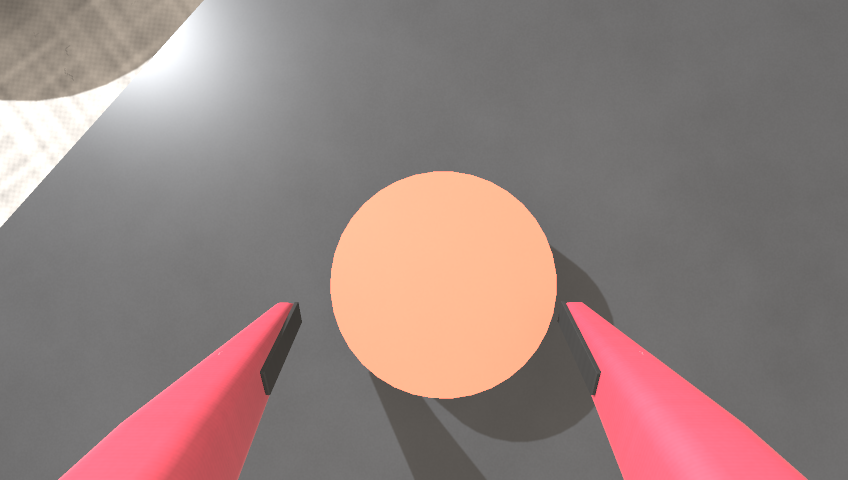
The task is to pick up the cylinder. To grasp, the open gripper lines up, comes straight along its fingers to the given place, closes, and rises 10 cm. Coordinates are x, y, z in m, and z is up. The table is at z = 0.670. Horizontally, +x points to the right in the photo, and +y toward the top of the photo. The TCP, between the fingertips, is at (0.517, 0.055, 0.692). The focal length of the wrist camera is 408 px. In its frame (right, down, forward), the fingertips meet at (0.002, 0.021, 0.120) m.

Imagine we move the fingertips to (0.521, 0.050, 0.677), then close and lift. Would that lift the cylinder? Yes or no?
Yes

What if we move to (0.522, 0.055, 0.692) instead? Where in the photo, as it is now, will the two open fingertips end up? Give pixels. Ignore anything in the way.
(316, 311) and (575, 311)

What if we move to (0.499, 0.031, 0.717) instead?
(184, 430) and (514, 430)

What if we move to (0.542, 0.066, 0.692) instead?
(384, 276) and (642, 275)

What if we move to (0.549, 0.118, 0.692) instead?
(409, 102) and (662, 100)

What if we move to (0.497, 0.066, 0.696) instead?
(227, 276) and (491, 275)

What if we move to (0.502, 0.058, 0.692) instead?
(248, 302) and (505, 301)
